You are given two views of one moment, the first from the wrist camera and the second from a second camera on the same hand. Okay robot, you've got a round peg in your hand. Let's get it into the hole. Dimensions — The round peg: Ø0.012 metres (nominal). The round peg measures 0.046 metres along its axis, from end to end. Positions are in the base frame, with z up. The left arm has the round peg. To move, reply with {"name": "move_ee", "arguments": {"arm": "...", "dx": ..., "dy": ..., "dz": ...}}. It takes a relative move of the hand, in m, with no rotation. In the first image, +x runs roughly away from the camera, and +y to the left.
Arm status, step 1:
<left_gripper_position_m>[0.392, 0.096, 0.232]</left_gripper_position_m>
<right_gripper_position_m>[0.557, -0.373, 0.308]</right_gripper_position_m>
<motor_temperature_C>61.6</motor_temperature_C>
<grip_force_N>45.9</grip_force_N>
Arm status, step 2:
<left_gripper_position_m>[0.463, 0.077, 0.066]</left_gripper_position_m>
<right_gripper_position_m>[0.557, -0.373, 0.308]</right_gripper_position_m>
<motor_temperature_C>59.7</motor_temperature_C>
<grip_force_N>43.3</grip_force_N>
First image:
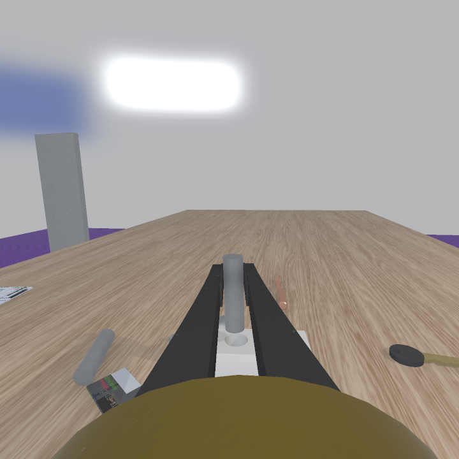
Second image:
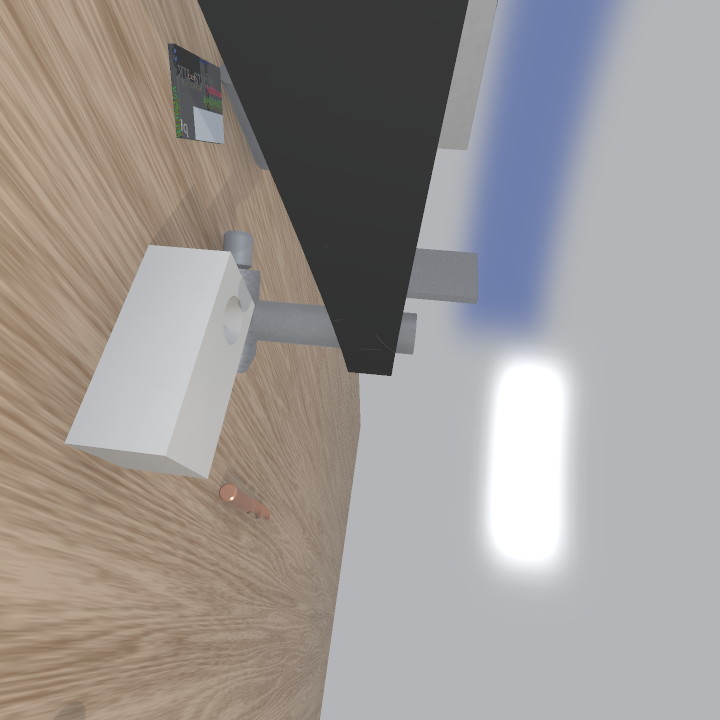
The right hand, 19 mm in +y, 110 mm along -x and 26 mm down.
{"name": "move_ee", "arguments": {"arm": "right", "dx": -0.110, "dy": 0.019, "dz": -0.026}}
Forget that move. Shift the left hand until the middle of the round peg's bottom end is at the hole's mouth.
{"name": "move_ee", "arguments": {"arm": "left", "dx": 0.000, "dy": -0.001, "dz": -0.008}}
